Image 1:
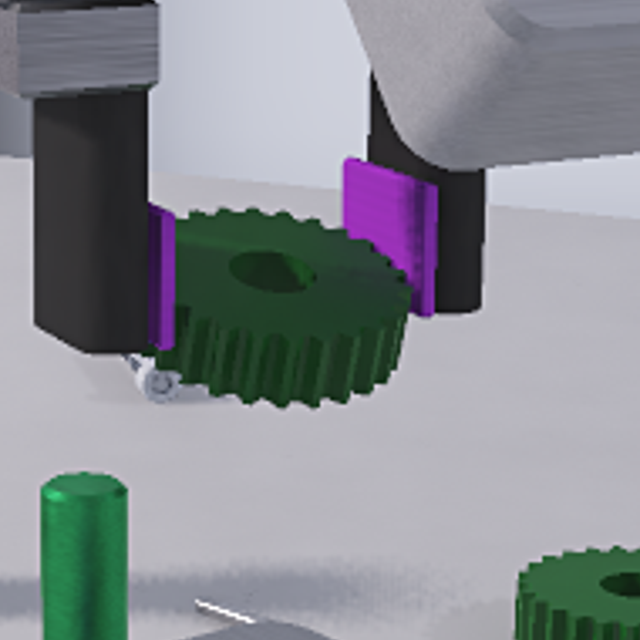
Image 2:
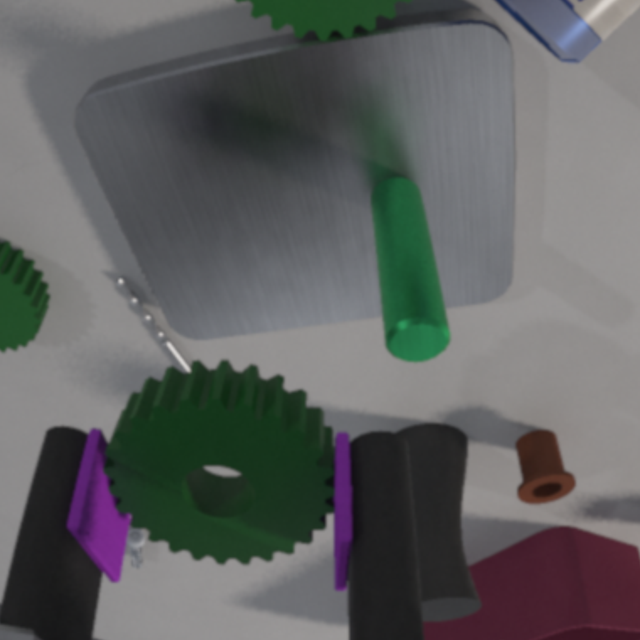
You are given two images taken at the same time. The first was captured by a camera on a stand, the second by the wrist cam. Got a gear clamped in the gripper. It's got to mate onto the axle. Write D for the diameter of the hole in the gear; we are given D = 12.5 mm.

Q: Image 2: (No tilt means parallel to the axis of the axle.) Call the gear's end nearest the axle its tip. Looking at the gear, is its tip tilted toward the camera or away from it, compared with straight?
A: away
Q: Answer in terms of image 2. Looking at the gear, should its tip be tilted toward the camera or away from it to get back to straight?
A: toward
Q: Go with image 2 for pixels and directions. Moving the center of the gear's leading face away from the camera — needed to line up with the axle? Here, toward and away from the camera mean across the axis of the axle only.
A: No
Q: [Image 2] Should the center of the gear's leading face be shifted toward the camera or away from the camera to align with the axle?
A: Toward
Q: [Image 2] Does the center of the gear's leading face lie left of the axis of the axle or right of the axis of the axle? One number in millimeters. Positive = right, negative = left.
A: -34
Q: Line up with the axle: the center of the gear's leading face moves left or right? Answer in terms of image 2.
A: Right
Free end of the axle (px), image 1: [84, 483]
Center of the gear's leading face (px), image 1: [261, 336]
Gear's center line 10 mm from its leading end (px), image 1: [271, 274]
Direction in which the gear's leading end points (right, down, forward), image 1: [-0.12, 0.84, 0.52]
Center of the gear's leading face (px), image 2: [225, 451]
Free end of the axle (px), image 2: [418, 344]
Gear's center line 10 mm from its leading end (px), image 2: [218, 490]
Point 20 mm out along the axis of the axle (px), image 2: [431, 440]
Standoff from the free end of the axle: 13 mm
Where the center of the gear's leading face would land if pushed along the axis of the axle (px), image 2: [232, 392]
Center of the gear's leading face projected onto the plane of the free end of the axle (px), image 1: [259, 425]
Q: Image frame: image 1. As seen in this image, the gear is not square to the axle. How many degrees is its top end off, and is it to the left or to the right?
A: 7 degrees, to the right
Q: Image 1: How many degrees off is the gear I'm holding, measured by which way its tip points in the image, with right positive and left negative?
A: -7°
